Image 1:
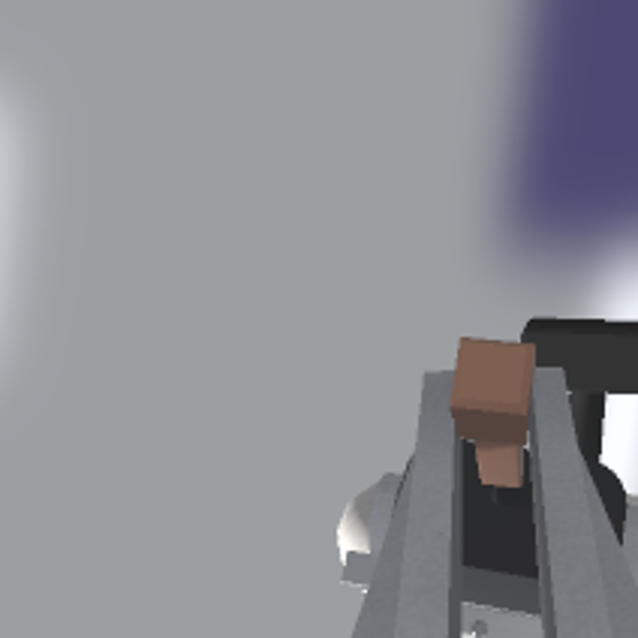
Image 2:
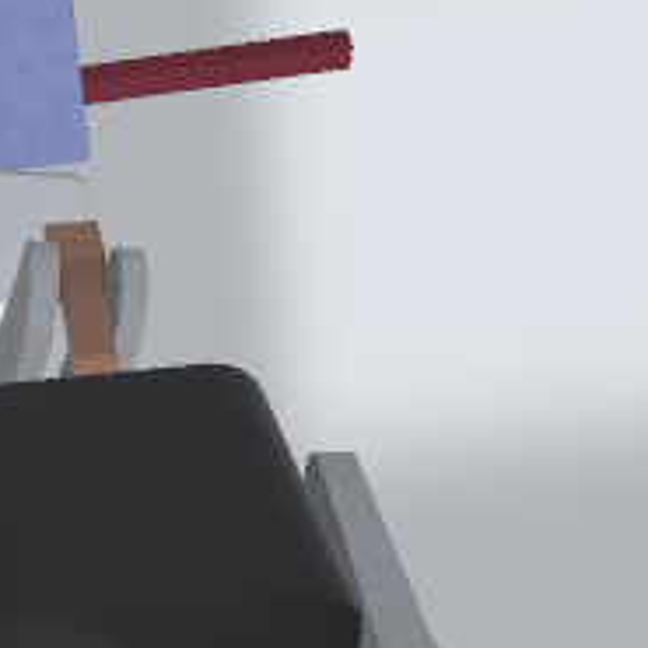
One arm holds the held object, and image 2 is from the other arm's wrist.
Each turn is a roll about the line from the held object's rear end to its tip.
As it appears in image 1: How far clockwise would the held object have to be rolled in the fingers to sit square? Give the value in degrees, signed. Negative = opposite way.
-9.1
